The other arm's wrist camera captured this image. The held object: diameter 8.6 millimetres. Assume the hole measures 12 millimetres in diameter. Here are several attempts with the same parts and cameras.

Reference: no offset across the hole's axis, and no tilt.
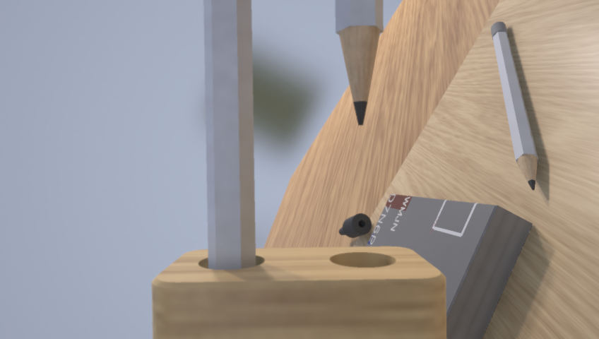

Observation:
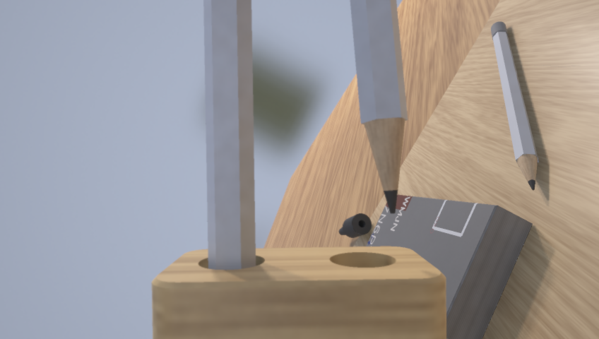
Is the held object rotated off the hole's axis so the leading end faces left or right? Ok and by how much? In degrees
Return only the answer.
Right, 4°

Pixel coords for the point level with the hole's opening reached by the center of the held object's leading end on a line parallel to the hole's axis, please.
(393, 259)

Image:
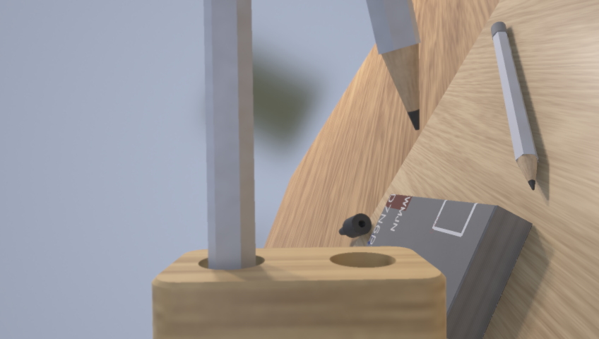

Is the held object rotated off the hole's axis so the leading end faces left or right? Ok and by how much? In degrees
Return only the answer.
Right, 12°

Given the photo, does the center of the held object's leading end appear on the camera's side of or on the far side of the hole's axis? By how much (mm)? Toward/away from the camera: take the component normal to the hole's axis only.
Far side, 13 mm

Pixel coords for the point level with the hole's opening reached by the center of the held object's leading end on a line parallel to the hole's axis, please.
(418, 246)

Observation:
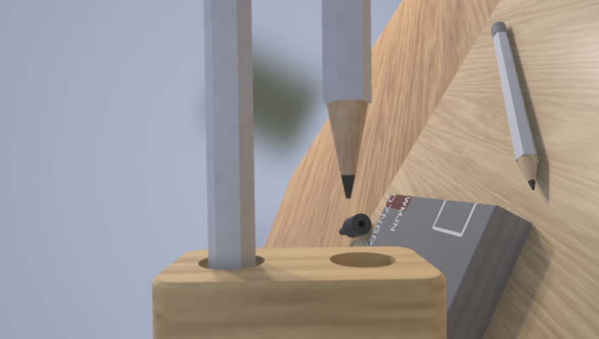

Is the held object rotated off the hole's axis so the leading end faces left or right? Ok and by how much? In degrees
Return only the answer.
0°

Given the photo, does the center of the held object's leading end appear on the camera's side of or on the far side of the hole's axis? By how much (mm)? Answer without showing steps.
Camera's side, 3 mm

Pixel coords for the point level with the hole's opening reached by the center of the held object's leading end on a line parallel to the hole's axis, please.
(349, 262)
